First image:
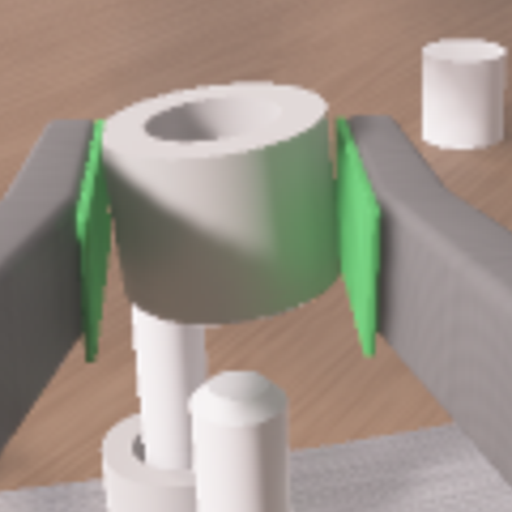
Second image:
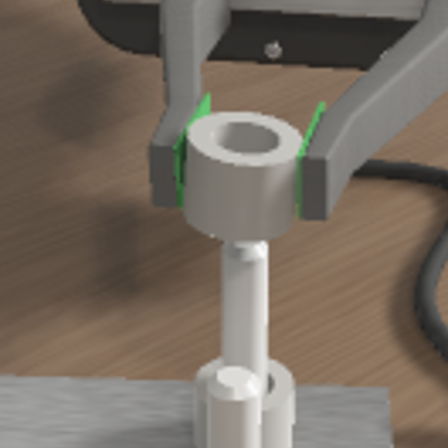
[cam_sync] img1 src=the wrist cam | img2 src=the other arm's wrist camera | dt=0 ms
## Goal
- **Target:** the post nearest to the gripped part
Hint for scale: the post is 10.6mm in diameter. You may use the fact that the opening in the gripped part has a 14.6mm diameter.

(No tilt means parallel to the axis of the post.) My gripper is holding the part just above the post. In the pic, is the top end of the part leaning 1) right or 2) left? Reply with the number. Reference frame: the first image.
2

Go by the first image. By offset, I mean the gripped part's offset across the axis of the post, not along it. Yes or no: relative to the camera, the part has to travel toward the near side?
Yes

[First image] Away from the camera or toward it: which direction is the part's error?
Away from the camera.
